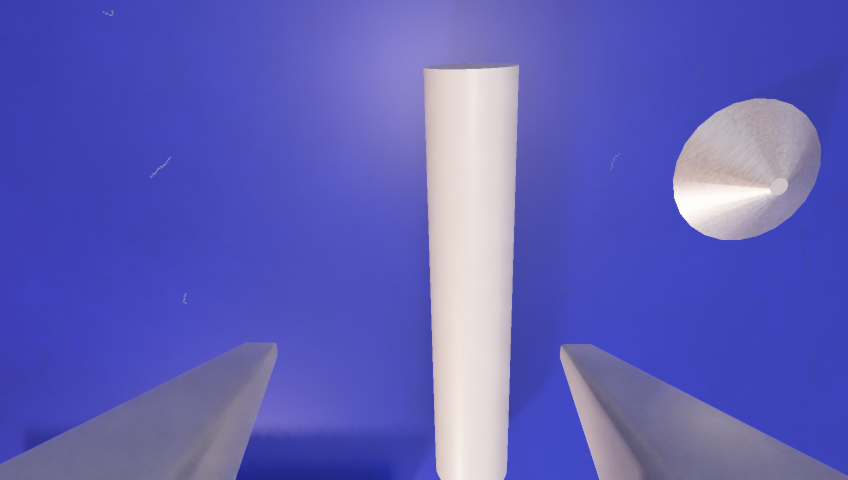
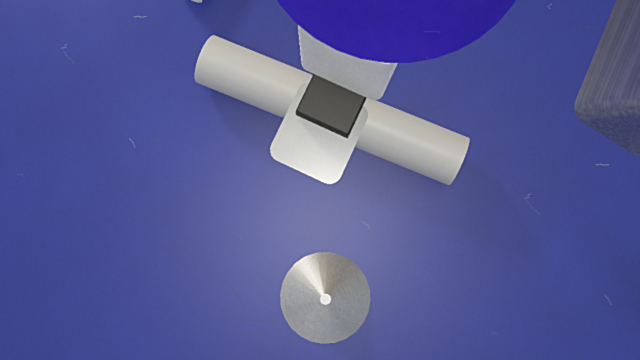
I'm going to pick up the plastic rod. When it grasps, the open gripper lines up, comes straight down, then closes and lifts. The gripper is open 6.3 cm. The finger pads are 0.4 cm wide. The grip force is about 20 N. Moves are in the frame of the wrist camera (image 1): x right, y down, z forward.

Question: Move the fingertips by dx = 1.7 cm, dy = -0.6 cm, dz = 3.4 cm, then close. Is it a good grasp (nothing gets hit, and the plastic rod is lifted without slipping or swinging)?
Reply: No.

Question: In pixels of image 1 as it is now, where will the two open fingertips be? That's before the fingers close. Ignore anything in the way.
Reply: (369, 305) and (589, 306)

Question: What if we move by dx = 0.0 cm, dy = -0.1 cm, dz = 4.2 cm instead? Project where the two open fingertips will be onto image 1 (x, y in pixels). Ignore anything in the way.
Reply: (315, 318) and (524, 319)

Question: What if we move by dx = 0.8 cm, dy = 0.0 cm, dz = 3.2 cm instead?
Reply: (335, 326) and (558, 327)

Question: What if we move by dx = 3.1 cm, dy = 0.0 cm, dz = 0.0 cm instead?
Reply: (417, 349) and (699, 350)
